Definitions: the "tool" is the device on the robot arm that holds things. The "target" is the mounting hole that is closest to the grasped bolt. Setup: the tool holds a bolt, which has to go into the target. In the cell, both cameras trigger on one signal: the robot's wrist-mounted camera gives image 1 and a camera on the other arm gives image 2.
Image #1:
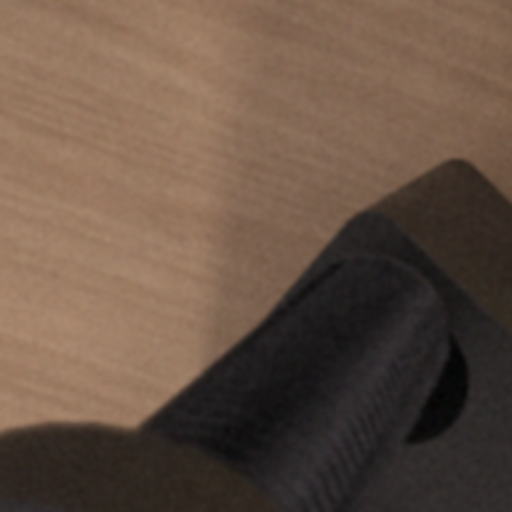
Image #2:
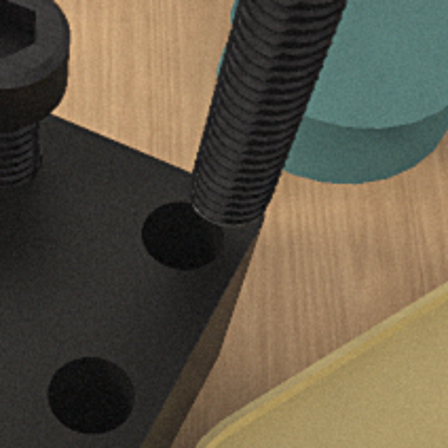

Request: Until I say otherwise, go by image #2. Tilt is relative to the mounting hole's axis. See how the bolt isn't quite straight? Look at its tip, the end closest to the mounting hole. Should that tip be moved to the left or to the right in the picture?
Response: Right

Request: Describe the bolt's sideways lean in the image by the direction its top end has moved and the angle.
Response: Right, 2°

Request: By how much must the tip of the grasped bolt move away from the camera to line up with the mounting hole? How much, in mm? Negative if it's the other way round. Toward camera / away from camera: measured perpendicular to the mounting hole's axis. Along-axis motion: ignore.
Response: -4.6

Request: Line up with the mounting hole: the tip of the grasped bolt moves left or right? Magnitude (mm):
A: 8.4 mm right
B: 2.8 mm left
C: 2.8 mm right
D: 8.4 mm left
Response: D

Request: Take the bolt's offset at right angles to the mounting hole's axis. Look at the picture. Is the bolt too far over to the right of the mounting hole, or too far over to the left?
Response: right

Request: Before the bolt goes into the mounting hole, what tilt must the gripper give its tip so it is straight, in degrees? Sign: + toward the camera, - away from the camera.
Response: +2°
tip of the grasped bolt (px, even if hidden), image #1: (375, 329)
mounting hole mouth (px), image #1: (398, 376)
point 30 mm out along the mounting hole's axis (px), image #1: (345, 440)
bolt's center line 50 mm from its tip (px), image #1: (280, 447)
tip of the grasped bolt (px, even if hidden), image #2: (228, 195)
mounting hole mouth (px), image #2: (182, 235)
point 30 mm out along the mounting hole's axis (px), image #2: (201, 154)
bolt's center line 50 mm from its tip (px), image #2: (277, 45)
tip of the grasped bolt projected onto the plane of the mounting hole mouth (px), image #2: (219, 228)
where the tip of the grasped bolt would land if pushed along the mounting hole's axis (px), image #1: (396, 308)
